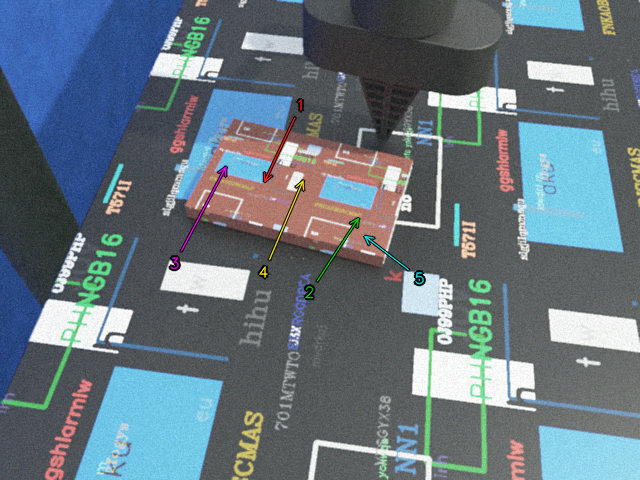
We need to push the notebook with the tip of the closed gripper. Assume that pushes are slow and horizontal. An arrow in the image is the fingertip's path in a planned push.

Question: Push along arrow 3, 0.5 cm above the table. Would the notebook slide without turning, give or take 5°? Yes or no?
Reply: No
